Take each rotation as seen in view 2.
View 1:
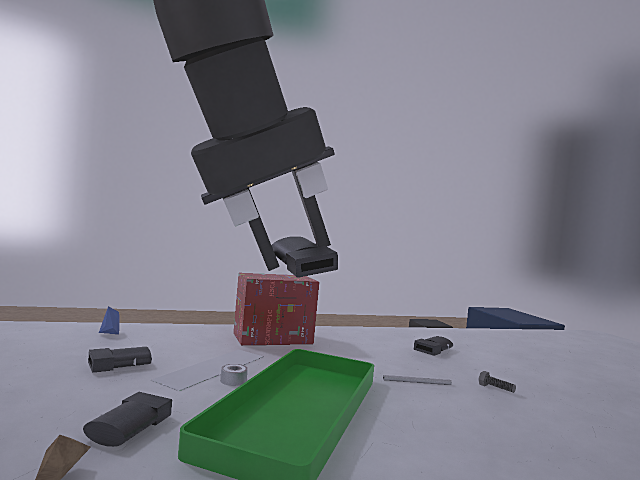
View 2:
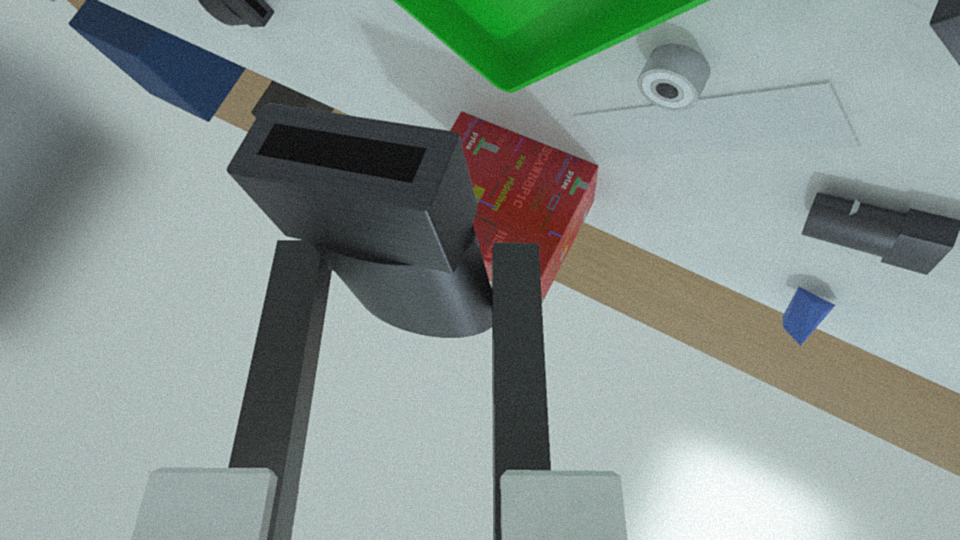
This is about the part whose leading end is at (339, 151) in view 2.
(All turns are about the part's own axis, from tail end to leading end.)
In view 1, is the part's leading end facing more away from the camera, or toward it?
Toward
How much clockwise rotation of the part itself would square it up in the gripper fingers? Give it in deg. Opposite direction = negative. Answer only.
-17.0
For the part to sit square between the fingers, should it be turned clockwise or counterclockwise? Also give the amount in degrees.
17.0 degrees counterclockwise
